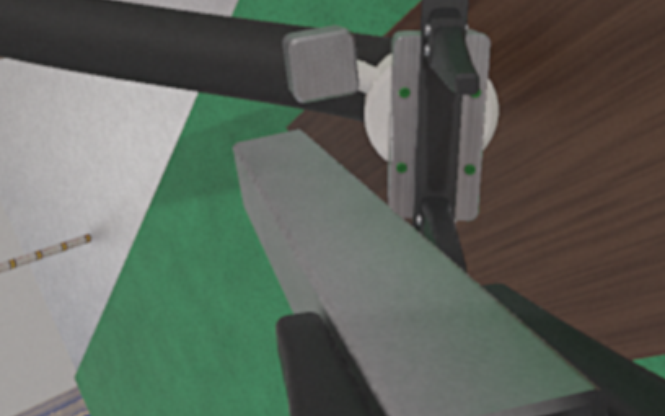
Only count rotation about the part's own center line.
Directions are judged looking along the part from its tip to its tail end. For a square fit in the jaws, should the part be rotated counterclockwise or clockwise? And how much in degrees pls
5° counterclockwise

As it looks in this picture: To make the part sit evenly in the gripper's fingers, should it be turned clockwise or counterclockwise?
clockwise
